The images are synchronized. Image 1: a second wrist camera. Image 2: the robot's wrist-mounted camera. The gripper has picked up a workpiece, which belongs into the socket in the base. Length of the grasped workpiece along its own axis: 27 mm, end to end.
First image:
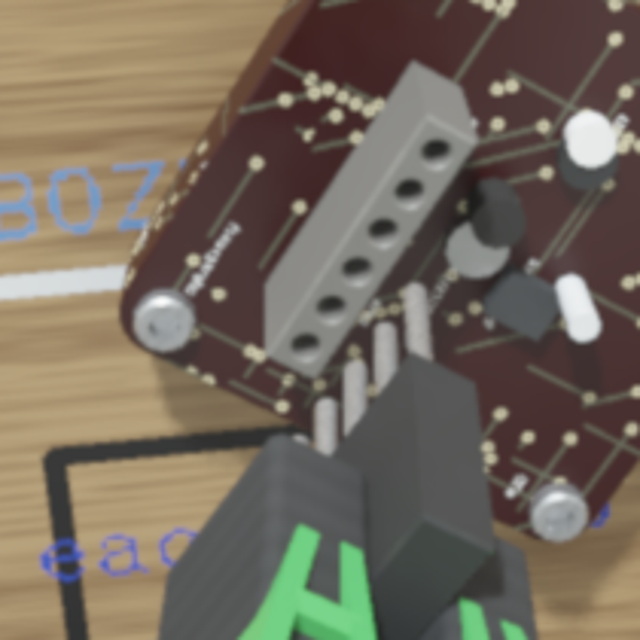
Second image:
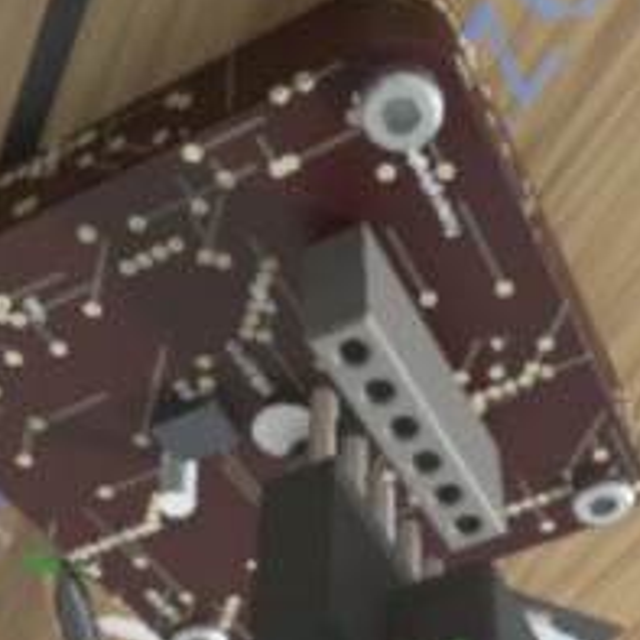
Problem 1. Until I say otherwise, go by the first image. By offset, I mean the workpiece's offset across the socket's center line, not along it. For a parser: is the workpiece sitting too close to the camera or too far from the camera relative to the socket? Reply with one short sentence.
It is too far from the camera.
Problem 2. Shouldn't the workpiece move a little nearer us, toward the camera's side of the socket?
Yes
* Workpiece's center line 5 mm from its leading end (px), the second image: (393, 548)
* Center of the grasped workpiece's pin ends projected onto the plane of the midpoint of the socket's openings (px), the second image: (387, 399)
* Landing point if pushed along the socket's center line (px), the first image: (333, 299)
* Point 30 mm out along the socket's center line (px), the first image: (400, 475)
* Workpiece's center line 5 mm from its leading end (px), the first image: (341, 432)
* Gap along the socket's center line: 0.013 m
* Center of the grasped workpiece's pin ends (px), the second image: (393, 507)
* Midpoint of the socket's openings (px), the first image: (370, 252)
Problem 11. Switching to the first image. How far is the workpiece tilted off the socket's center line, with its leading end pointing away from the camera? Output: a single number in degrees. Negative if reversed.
-4.7
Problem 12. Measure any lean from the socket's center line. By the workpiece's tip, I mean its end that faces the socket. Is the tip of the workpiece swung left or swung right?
It's swung right.
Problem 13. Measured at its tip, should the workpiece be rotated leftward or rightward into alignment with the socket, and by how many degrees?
Leftward, 3.9°
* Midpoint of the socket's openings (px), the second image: (414, 446)
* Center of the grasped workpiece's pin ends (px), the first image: (341, 388)
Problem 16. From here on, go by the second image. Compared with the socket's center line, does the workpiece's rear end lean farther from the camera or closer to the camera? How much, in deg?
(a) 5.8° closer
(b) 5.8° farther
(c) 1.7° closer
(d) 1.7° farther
a
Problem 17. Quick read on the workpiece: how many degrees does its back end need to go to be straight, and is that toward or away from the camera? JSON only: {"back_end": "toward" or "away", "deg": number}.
{"back_end": "away", "deg": 5.8}
